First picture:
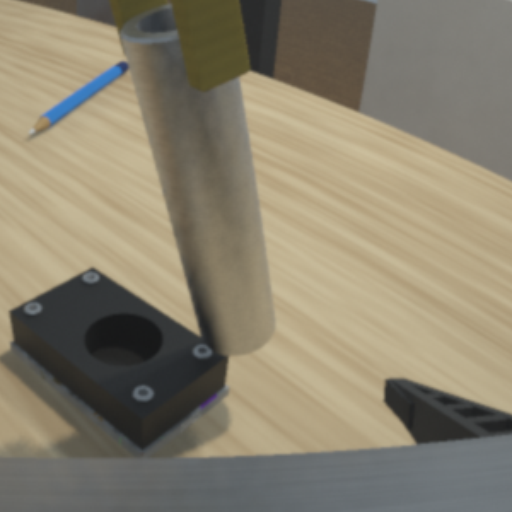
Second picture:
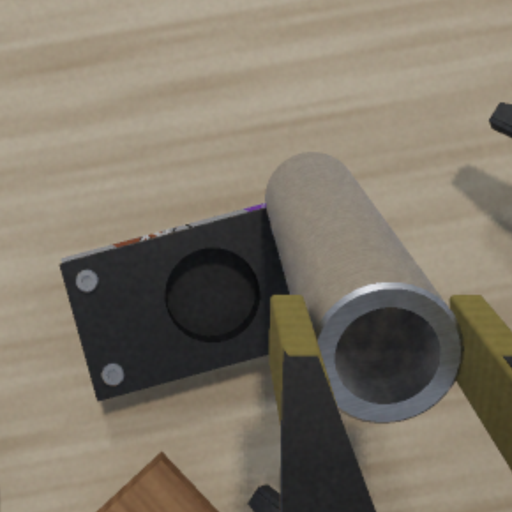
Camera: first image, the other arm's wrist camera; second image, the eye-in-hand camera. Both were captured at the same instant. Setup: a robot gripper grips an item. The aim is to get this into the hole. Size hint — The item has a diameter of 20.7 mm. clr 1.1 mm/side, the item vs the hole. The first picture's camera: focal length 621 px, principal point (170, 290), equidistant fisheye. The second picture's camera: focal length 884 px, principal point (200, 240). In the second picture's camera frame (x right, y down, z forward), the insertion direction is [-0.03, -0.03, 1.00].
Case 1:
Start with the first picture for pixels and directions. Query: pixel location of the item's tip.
(237, 326)
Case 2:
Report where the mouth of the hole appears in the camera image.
(123, 338)
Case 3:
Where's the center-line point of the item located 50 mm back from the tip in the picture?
(206, 172)
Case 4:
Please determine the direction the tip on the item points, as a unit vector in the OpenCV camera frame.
[0.21, 0.71, 0.68]
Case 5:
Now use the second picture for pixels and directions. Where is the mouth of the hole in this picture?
(212, 295)
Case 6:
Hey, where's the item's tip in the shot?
(310, 196)
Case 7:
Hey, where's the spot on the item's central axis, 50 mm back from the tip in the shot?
(345, 269)
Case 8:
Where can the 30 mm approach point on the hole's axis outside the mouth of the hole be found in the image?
(219, 309)
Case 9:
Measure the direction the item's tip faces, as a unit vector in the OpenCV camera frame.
[0.00, -0.30, 0.96]
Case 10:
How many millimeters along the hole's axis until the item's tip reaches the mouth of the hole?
11.5 mm
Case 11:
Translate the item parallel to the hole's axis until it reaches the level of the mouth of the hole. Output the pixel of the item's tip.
(303, 197)
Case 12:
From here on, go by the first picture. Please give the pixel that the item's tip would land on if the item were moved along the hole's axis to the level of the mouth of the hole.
(233, 357)
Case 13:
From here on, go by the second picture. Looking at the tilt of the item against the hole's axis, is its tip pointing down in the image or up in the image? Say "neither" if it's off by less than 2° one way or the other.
Up
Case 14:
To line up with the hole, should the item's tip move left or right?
Left
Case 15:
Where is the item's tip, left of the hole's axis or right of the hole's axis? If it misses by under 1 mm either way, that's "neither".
Right
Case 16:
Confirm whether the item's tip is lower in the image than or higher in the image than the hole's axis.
Higher
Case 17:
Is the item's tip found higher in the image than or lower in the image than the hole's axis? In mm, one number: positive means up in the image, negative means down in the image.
+23.4
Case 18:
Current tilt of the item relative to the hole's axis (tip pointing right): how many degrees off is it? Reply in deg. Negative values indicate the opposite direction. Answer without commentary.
+1.8
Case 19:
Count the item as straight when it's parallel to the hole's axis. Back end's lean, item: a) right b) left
b
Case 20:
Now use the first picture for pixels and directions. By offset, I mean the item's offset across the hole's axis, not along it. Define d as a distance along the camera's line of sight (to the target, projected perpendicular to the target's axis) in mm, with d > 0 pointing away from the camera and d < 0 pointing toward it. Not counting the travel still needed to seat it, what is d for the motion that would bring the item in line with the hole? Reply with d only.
5.0
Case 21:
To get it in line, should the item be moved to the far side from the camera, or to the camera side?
To the far side from the camera, 5.0 mm.
